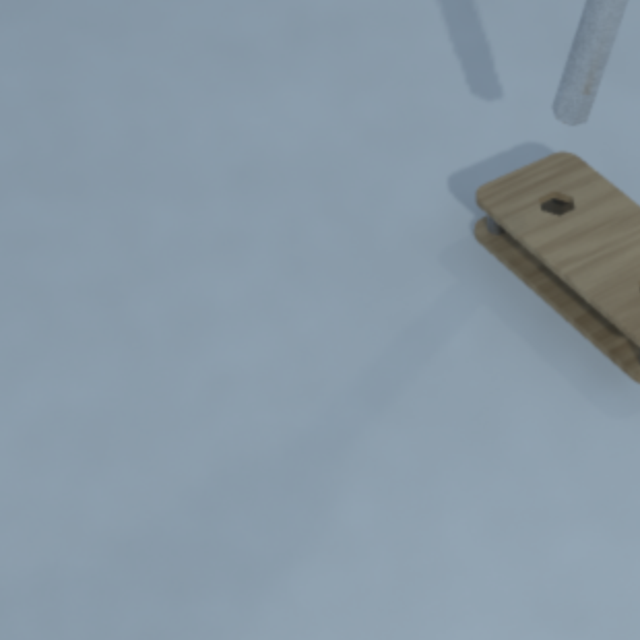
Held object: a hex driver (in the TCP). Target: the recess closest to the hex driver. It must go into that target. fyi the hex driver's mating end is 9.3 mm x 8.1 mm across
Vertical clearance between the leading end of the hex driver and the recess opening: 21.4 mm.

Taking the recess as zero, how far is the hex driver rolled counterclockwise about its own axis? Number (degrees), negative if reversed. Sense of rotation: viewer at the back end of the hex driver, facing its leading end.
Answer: +1
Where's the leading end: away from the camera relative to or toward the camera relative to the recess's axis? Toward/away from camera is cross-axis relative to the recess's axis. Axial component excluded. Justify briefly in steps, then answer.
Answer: Leading end at (568, 116), recess at (556, 203)
Gap along the axis ≈ 21.4 mm
Pushed straight in, it lands at (563, 185)
Its miss has a component of 18.8 px away from the camera
Scale that way ≈ 2.53 px/mm
Offset = 18.8 / 2.53 = 7.4 mm
=> away
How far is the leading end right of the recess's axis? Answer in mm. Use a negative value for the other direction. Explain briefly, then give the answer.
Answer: Leading end at (568, 116), recess at (556, 203)
Gap along the axis ≈ 21.4 mm
Pushed straight in, it lands at (563, 185)
Its miss has a component of 5.4 px right
Scale that way ≈ 4.04 px/mm
Offset = 5.4 / 4.04 = 1.3 mm
=> +1.3
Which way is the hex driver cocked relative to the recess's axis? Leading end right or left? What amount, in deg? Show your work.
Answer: Leading end at (568, 116)
30 mm back along its center line: (602, 13)
If it were straight, that would be at (576, 11)
The difference has a component of 26.2 px right
At about 4.32 px/mm, that's 26.2 / 4.32 = 6.1 mm
Its back end leans asin(6.1 / 30) = 12° that way, so its leading end points left
=> left, 12 deg
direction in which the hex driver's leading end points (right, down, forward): [-0.28, 0.76, 0.58]
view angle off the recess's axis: 51 deg
